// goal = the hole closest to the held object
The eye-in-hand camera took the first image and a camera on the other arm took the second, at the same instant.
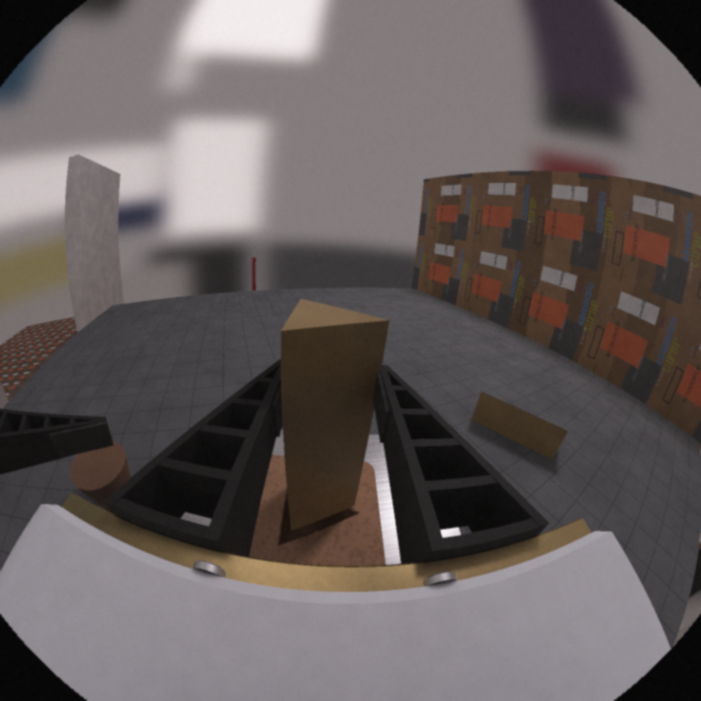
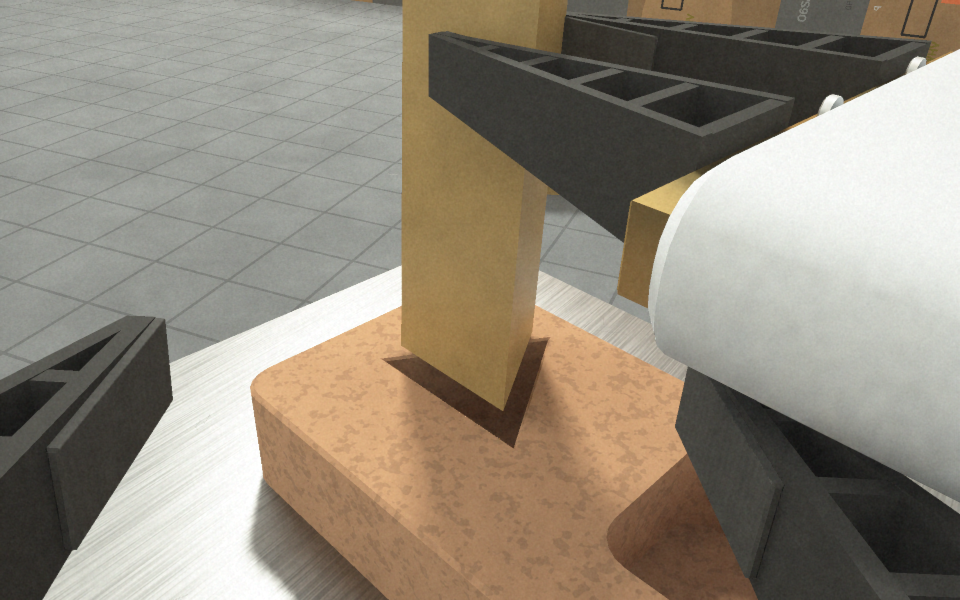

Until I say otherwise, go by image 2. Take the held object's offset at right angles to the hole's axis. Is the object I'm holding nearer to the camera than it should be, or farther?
It's farther than it should be.

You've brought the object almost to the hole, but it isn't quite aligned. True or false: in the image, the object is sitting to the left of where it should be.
True

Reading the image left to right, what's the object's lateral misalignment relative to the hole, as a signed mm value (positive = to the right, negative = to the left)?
-1.1 mm
